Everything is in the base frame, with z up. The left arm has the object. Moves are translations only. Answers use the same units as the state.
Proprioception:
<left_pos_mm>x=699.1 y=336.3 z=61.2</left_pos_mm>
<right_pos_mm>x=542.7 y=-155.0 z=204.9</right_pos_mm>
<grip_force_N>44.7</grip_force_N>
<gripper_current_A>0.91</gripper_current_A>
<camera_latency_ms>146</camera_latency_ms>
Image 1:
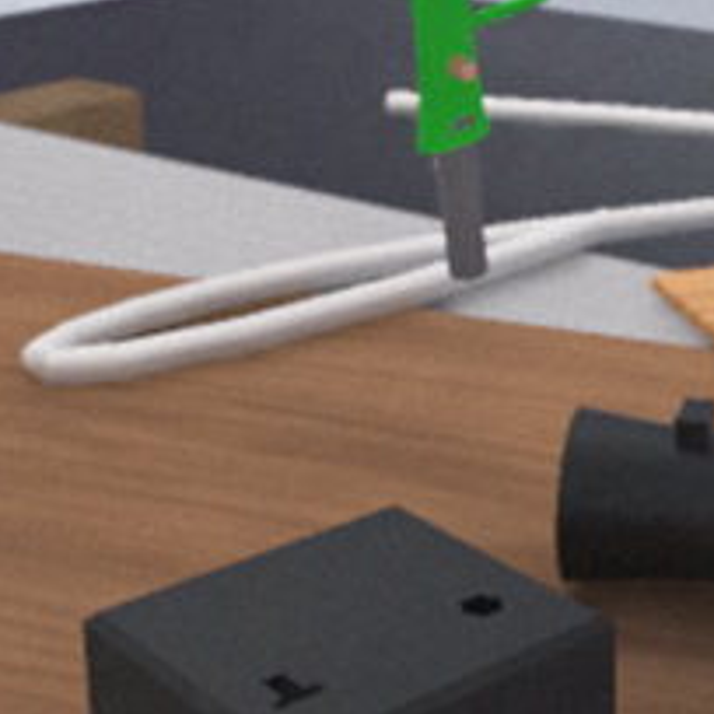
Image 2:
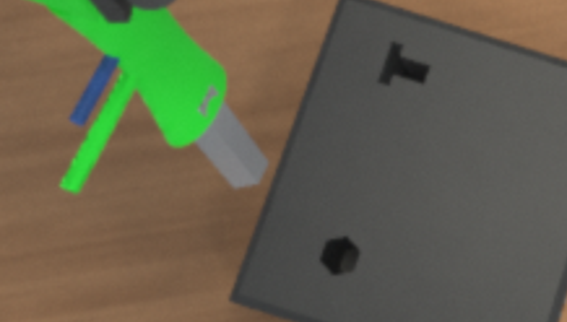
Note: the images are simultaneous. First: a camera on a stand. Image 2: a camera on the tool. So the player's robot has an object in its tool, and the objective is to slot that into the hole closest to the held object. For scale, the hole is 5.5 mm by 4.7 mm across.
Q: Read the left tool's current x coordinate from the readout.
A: 699.1 mm
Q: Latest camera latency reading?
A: 146 ms
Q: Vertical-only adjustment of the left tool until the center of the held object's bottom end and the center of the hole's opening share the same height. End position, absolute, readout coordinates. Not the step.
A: x=699.1 y=336.3 z=18.5
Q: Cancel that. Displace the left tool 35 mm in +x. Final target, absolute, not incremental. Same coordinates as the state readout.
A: x=734.1 y=336.3 z=61.2
